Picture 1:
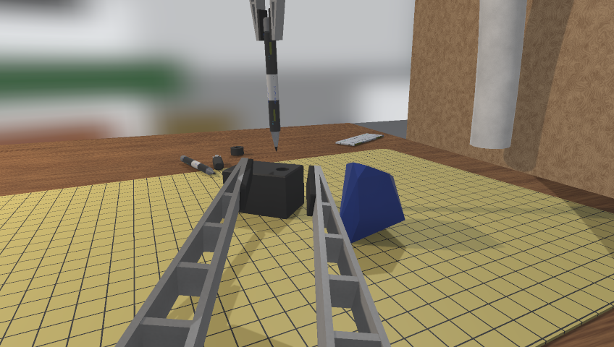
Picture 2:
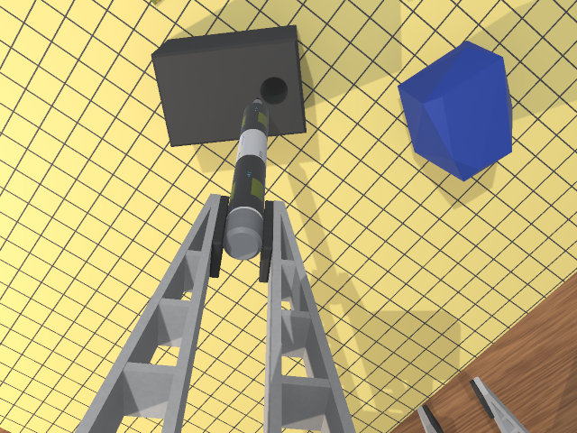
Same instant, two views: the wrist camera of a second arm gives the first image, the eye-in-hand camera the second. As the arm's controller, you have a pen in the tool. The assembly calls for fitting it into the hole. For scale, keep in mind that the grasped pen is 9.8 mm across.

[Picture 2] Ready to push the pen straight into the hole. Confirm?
No. Swing the pen's rear end 3.2 deg up in the image, pivoting on its leading end. Shift the pen 0.0065 m right and 0.0008 m down in the image. Then push it straight in.
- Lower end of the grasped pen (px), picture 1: (276, 151)
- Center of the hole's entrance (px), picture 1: (282, 169)
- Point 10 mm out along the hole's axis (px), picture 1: (282, 158)
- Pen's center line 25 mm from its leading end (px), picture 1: (274, 124)
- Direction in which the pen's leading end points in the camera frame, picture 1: [0.03, 0.94, 0.33]
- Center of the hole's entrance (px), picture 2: (274, 91)
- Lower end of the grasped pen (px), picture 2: (258, 98)
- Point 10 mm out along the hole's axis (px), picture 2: (273, 97)
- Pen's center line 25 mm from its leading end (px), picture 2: (255, 119)
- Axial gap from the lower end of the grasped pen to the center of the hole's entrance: 0.0160 m
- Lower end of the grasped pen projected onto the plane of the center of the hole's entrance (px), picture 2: (259, 89)
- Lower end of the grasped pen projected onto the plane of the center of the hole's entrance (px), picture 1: (277, 168)

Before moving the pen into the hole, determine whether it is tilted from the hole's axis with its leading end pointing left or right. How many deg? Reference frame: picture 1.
0.9 deg right

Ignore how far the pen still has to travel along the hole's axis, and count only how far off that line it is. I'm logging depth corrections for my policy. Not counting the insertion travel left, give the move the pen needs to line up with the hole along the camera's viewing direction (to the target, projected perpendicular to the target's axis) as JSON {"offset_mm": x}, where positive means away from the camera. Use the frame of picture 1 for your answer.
{"offset_mm": -4.2}
